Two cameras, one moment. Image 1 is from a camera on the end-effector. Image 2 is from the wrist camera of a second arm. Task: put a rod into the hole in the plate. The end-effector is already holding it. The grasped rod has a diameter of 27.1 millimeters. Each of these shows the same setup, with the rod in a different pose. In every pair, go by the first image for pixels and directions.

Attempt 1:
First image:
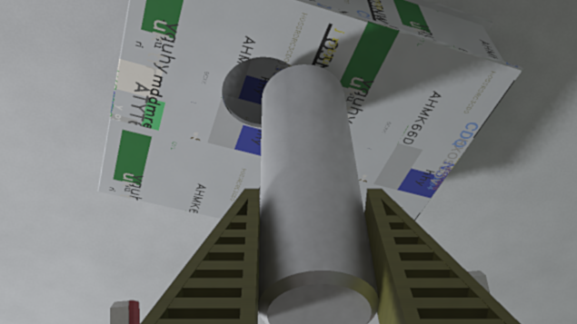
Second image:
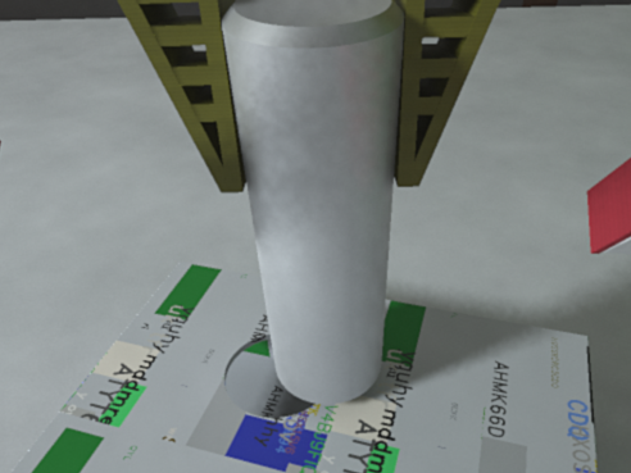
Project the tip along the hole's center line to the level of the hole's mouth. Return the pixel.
(302, 93)

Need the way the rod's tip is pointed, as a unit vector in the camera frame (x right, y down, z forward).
[0.00, -0.68, 0.74]

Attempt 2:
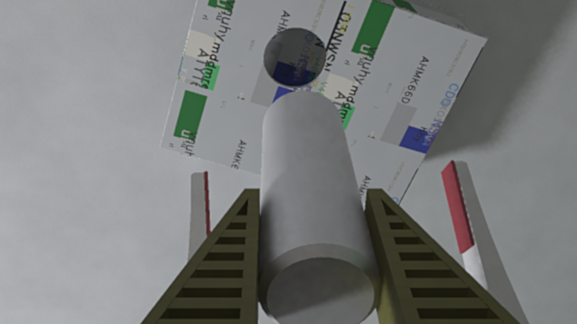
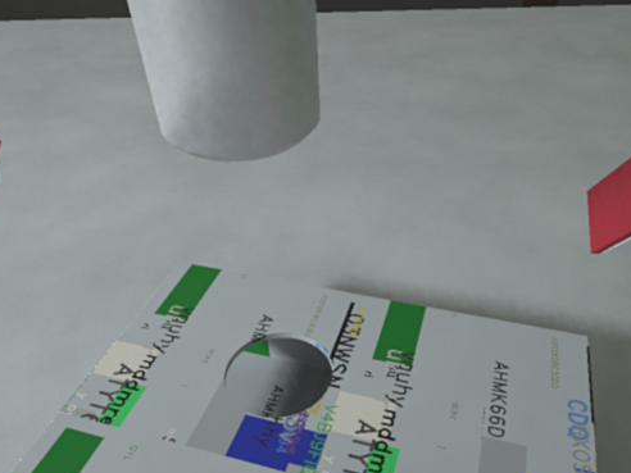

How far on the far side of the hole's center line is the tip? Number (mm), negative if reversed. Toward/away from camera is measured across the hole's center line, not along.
0.0

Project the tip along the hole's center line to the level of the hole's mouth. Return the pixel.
(295, 58)

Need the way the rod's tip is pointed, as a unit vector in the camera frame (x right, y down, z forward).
[0.00, -0.52, 0.86]

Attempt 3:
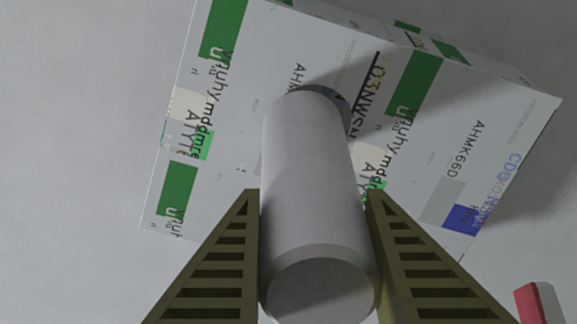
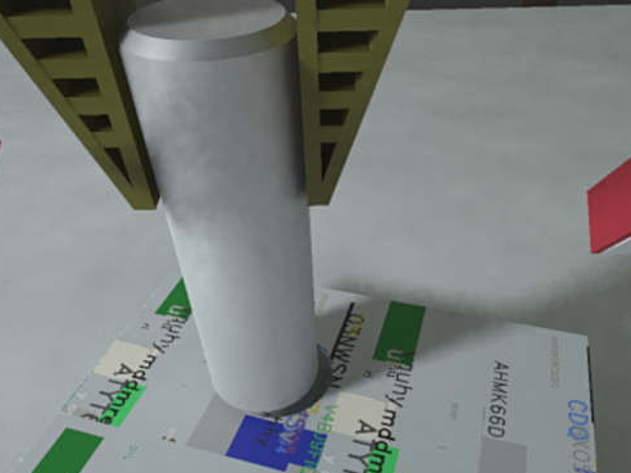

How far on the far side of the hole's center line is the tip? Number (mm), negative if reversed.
0.1

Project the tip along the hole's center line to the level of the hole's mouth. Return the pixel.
(302, 124)

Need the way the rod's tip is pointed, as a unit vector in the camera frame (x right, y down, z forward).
[0.00, -0.52, 0.86]

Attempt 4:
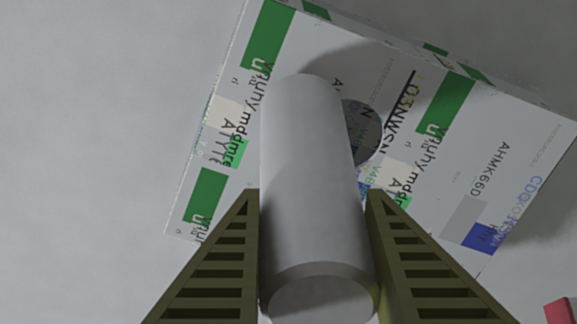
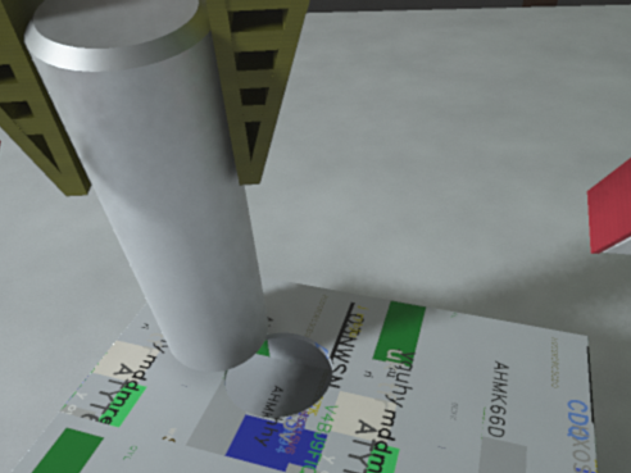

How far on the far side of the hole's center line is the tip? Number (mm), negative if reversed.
-16.1

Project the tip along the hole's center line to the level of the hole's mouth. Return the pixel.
(300, 102)

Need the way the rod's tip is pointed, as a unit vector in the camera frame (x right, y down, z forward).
[-0.01, -0.62, 0.78]

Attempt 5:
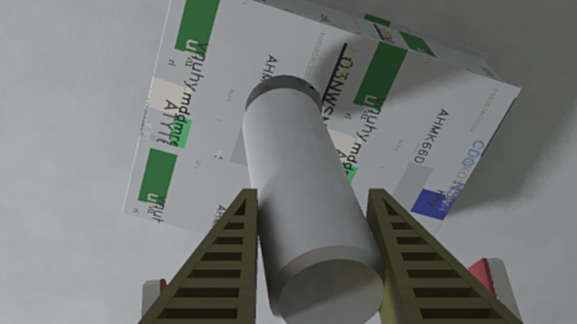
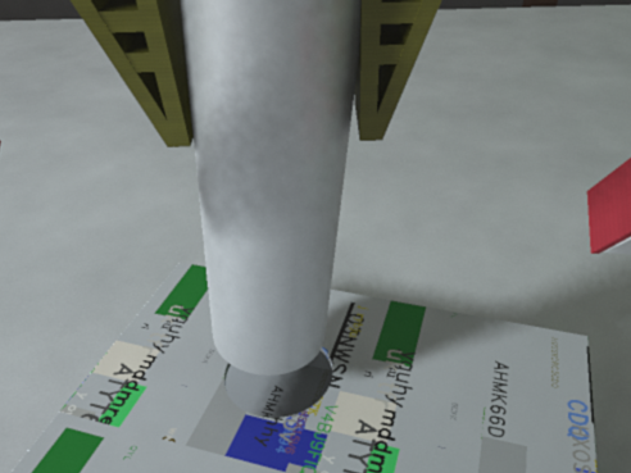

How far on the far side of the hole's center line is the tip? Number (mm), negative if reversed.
-1.6

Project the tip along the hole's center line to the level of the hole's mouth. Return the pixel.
(280, 107)

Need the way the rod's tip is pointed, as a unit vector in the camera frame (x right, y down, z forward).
[-0.11, -0.53, 0.84]

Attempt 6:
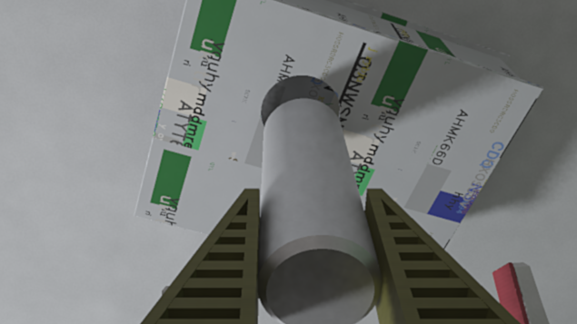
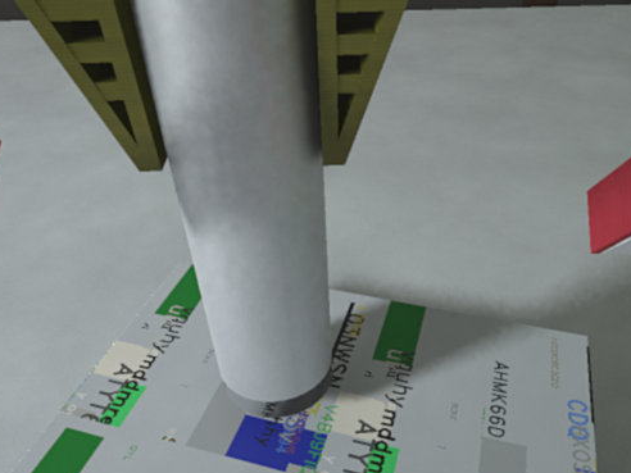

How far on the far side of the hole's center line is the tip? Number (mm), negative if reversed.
4.0

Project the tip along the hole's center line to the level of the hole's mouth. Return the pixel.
(301, 122)

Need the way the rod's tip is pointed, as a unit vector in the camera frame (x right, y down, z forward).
[0.00, -0.47, 0.88]
